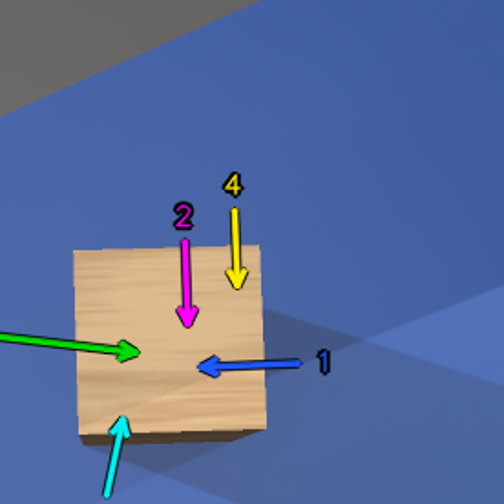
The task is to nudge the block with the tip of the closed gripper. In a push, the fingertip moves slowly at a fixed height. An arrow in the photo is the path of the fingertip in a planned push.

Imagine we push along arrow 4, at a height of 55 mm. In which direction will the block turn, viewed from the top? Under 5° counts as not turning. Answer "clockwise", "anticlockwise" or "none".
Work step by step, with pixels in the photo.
The push goes from [234, 210] to [237, 285].
In the photo, it goes mostly down.
The center of mass is at [161, 356]. Projected to the push's height, it's at [164, 349].
The push's line passes right of the center of mass.
Pushing down, right of the center of mass, turns it clockwise.
Answer: clockwise
